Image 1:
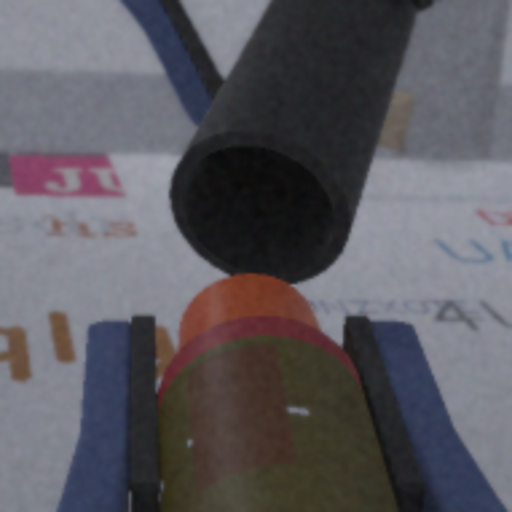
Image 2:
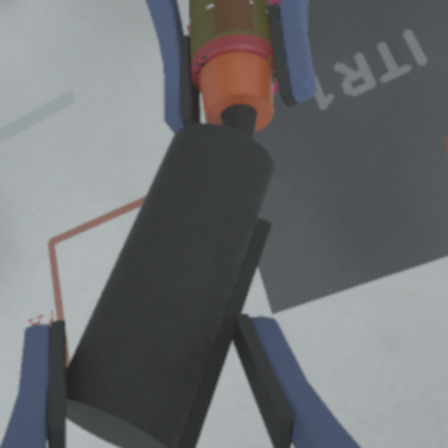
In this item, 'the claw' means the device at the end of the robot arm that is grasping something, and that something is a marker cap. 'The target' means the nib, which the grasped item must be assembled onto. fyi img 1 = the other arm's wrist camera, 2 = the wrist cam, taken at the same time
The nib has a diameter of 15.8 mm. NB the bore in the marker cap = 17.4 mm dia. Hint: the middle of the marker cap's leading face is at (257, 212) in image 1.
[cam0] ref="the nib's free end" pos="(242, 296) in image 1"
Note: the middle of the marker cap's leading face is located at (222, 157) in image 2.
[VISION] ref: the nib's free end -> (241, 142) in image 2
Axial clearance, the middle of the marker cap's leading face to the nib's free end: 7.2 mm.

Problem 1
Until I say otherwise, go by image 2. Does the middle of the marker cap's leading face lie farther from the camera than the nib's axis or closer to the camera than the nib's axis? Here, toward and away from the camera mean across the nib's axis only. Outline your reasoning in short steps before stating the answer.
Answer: Image 2: leading end at (222, 157), nib at (241, 142)
Image 1: leading end at (257, 212), nib at (242, 296)
Let g be the gap along the axis, d the offset away from image 2's camera, and s the offset to the right in image 2
s ≈ -4.0 mm
In image 2 it looks 2.5 mm out along the axis: 0.81 g + 0.59 d + 0.01 s = 2.5
In image 1 it looks 9.0 mm out along the axis: 0.53 g - 0.84 d - 0.12 s = 9.0
Solving: g = 7.2 mm, d = -5.6 mm
Final answer: Closer
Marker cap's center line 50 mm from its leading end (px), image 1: (340, 20)
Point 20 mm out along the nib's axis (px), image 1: (228, 211)
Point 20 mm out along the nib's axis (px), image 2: (248, 227)
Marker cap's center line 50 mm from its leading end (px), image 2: (125, 395)
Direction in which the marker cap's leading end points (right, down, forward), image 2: [0.41, -0.77, 0.49]
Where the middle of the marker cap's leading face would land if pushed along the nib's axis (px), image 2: (220, 128)
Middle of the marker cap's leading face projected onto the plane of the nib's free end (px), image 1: (263, 243)
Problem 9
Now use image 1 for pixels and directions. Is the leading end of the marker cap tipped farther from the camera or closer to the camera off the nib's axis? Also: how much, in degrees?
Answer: Farther, 5°
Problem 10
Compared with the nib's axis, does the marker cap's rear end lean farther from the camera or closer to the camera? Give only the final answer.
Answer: Closer
